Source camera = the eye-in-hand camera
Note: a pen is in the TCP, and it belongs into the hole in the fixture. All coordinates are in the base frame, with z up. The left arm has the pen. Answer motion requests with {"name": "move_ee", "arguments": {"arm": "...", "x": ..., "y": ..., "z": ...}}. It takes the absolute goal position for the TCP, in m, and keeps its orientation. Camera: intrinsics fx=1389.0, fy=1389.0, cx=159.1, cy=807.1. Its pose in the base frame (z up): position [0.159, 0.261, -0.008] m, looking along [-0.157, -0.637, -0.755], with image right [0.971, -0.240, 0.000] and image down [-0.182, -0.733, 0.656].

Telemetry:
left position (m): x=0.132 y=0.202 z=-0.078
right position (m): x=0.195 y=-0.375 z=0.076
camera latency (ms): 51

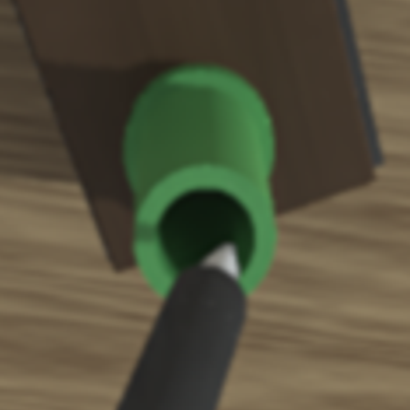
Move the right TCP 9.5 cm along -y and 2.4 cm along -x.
{"name": "move_ee", "arguments": {"arm": "right", "x": 0.171, "y": -0.470, "z": 0.076}}

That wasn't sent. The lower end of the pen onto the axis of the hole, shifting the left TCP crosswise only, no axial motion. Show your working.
Now at x=0.132 y=0.202 z=-0.078
Move by x=-0.003 y=0.001 z=0.000
x: 0.132 - 0.003 = 0.129
y: 0.202 + 0.001 = 0.203
z: -0.078 + 0.000 = -0.078
So: {"name": "move_ee", "arguments": {"arm": "left", "x": 0.129, "y": 0.203, "z": -0.078}}
